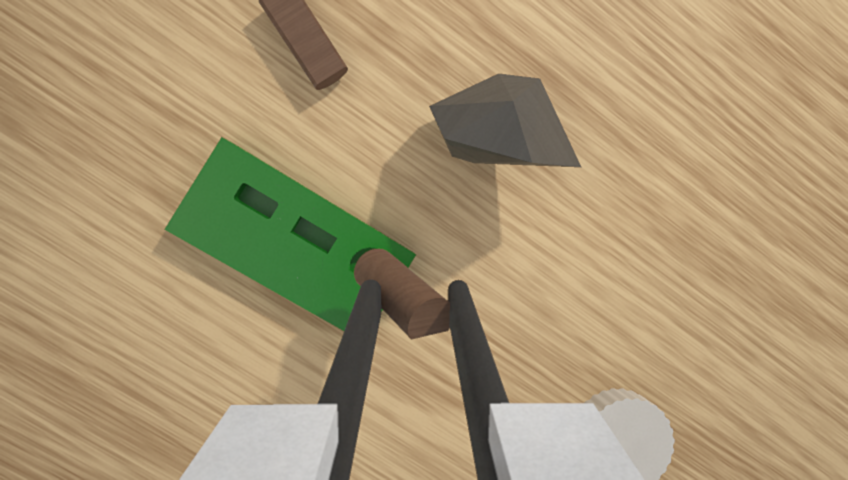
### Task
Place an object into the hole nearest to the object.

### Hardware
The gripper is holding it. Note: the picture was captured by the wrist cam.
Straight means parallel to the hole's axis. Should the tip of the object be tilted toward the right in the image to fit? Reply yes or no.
yes
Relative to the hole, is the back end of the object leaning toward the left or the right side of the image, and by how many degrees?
Toward the right side, 24 degrees
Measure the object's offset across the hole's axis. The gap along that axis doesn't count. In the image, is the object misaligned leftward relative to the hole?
No
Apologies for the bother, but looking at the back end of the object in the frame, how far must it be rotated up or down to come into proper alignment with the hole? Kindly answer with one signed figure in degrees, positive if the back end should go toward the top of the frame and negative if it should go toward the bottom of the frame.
+17°
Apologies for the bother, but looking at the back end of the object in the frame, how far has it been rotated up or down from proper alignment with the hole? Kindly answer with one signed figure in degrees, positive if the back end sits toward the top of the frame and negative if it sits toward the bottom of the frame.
-17°
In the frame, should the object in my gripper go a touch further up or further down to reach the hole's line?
down
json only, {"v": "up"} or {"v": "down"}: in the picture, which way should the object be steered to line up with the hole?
{"v": "down"}
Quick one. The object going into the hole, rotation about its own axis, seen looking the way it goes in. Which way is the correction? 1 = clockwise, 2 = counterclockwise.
1
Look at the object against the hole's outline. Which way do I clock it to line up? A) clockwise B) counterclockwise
A
